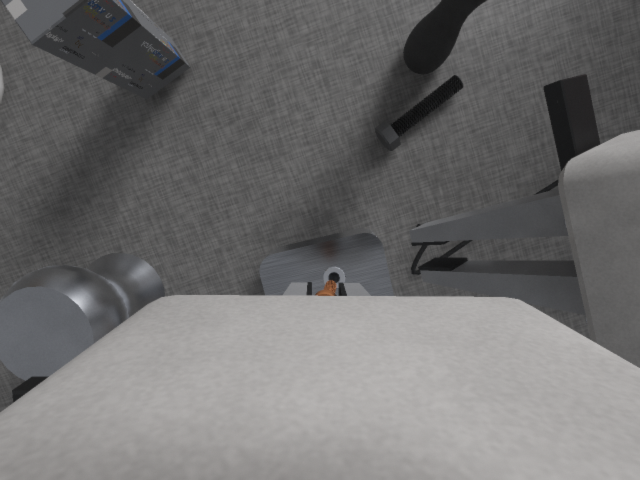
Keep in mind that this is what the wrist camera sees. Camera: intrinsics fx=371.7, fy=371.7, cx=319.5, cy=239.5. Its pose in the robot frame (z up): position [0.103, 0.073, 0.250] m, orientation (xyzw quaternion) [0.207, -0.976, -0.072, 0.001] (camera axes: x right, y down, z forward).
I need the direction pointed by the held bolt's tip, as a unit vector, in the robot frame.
[-0.08, -0.01, -1.00]

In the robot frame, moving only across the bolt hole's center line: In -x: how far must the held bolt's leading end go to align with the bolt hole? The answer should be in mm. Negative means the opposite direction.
3.9

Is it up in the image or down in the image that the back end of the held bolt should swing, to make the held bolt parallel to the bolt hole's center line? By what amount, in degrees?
Down, 1.5 degrees

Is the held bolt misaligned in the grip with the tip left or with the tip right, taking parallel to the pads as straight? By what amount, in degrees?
Right, 6.8 degrees

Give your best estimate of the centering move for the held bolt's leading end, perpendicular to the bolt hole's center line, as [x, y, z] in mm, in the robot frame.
[-3.9, 4.0, 0.0]

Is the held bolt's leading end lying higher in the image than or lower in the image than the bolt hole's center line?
Higher

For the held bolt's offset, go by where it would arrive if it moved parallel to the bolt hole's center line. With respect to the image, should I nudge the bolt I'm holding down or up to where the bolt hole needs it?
down

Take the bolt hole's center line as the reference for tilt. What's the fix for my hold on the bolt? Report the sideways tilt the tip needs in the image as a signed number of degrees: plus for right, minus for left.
-4.4°

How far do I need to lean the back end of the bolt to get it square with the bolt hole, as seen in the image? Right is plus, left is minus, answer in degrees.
4.4°

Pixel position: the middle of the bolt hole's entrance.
[334, 278]

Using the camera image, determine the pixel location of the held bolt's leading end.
[330, 285]

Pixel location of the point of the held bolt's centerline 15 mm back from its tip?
[328, 293]

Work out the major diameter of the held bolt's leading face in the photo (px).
11 px

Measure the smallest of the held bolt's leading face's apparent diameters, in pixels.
11 px

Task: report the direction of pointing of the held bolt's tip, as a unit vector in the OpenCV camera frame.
[0.10, -0.11, 0.99]

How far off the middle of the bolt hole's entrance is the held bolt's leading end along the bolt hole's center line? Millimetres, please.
Hard to tell from nearly end-on: roughly 22 to 46 mm. A side view would settle it.

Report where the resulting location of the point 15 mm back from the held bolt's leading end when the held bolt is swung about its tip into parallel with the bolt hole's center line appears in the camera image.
[331, 294]

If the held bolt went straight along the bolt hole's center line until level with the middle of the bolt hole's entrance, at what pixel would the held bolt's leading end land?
[330, 269]

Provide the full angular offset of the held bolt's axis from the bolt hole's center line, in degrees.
4.6 degrees
